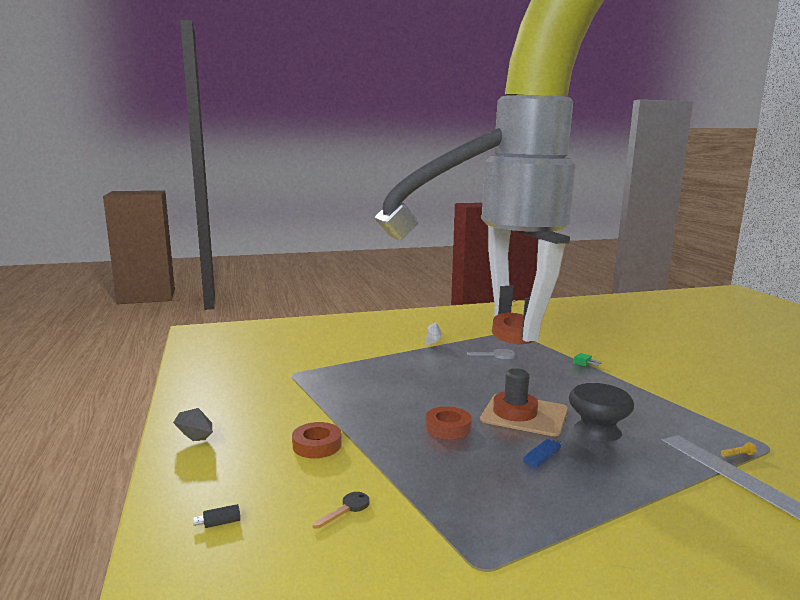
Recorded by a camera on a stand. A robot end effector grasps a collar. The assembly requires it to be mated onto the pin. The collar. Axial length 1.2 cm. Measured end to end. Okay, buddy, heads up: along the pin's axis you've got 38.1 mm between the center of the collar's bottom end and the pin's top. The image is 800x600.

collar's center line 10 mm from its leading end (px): (515,324)
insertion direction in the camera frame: [-0.01, 0.96, 0.27]
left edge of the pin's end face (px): (508,371)
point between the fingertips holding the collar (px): (515,330)
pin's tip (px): (517,371)
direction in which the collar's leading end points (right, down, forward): [-0.05, 0.91, 0.41]

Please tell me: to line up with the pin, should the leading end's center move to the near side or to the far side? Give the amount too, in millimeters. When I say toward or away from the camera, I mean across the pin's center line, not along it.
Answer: Unclear from this view: probably between 4.0 mm to the near side and 7.0 mm to the far side. I'd look again from closer, or from another side.
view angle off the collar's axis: 63.9°
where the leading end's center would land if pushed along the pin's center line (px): (511,370)
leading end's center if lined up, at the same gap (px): (520,334)
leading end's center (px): (514,333)
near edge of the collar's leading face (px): (513,343)

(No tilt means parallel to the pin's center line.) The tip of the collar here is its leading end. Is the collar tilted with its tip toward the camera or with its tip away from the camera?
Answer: It's tilted 7.5° with its tip away from the camera.
